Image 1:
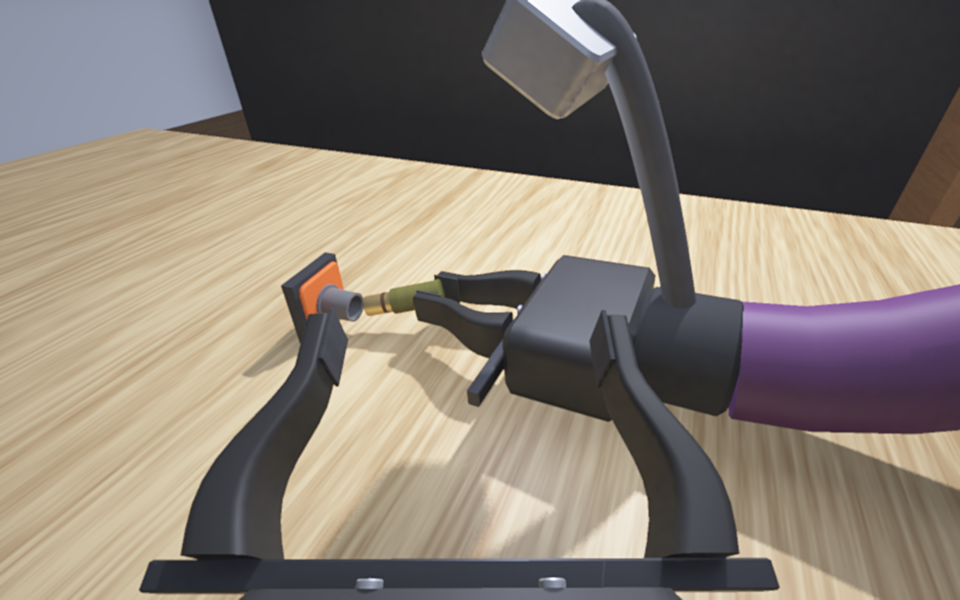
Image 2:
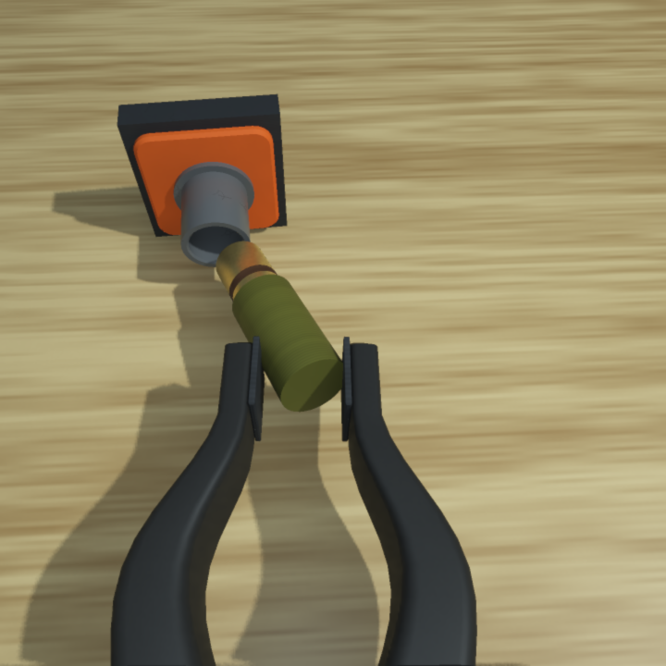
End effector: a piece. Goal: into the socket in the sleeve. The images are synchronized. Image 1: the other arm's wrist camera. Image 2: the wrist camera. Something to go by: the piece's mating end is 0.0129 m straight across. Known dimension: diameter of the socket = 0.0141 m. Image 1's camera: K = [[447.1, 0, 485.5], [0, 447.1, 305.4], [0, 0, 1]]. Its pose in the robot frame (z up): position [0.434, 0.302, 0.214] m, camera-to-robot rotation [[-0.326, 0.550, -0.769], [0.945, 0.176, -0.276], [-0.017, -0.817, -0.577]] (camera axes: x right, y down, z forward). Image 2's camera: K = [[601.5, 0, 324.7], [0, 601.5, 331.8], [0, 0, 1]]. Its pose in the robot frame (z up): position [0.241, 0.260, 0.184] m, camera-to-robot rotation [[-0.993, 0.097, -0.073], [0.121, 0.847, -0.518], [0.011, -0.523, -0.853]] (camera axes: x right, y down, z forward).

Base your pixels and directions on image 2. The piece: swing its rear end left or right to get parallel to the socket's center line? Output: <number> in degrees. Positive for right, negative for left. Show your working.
Tip at [238, 260]
30 mm back along its center line: [284, 336]
If it were straight, that would be at [244, 361]
The difference has a component of 39.7 px right
At about 4.33 px/mm, that's 39.7 / 4.33 = 9.2 mm
Its rear end leans asin(9.2 / 30) = 18° that way, so its tip points left
Final answer: -18
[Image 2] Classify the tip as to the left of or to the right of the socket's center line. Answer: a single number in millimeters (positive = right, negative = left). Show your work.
Tip at [238, 260], socket at [216, 245]
Gap along the axis ≈ 4.0 mm
Pushed straight in, it lands at [238, 248]
Its miss has a component of 21.6 px right
Scale that way ≈ 3.87 px/mm
Offset = 21.6 / 3.87 = 5.6 mm
Final answer: 5.6
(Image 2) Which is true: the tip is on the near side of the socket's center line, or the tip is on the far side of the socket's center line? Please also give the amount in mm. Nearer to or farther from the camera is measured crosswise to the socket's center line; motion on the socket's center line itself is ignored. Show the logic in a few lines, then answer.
Image 2: tip at [238, 260], socket at [216, 245]
Image 1: tip at [367, 306], socket at [355, 307]
Let g be the gap along the axis, d the offset away from image 2's camera, and s the offset to the right in image 2
s ≈ 5.6 mm
In image 2 it looks 3.9 mm out along the axis: 0.76 g + 0.64 d - 0.01 s = 3.9
In image 1 it looks -2.0 mm across the axis (down is positive): 0.82 d - 0.57 s = -2.0
Solving: g = 4.0 mm, d = 1.5 mm
Final answer: Far side, 1.5 mm
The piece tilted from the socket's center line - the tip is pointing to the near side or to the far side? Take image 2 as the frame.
Far side
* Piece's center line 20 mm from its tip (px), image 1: [398, 300]
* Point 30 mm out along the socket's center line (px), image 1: [400, 316]
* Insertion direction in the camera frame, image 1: [-0.95, -0.18, 0.28]
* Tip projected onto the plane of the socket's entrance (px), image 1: [361, 305]
